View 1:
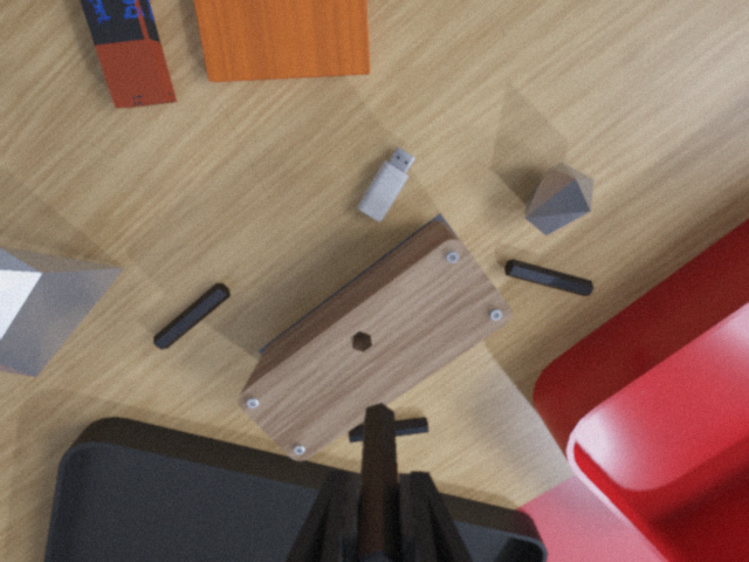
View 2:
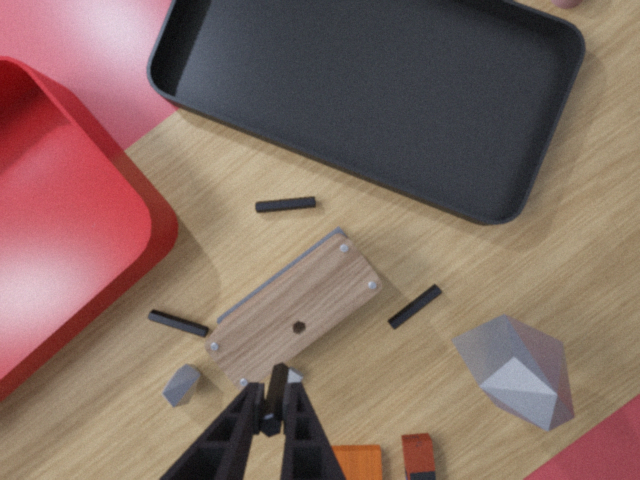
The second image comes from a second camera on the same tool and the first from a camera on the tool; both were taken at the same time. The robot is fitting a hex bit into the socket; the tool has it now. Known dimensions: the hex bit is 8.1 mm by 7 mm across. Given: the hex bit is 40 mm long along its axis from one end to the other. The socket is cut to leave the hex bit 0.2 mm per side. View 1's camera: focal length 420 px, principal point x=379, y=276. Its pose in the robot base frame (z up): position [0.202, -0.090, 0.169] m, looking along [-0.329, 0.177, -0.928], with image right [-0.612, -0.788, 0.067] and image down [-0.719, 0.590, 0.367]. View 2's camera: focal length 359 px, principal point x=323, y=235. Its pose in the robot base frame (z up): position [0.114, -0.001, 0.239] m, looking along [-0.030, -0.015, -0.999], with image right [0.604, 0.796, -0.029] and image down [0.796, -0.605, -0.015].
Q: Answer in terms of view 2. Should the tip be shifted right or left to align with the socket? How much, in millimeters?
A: Right, 6 mm
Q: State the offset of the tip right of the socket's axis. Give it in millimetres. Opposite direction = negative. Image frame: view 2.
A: -6
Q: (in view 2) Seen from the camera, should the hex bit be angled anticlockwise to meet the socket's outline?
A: Yes
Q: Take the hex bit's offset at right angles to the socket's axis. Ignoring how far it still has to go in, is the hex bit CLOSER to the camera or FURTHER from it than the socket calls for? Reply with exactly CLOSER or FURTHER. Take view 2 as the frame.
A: FURTHER
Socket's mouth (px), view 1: x=361, y=341
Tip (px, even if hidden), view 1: x=378, y=415
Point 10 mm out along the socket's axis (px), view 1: x=359, y=354
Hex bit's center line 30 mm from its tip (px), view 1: x=378, y=519
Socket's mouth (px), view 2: x=299, y=327
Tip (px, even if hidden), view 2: x=280, y=370
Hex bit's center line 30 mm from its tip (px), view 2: x=273, y=409
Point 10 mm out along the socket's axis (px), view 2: x=298, y=334
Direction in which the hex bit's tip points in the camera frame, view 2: [-0.04, -0.07, 1.00]
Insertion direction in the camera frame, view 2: [-0.04, -0.07, 1.00]
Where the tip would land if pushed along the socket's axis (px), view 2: x=287, y=332
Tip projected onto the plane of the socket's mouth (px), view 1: x=378, y=334
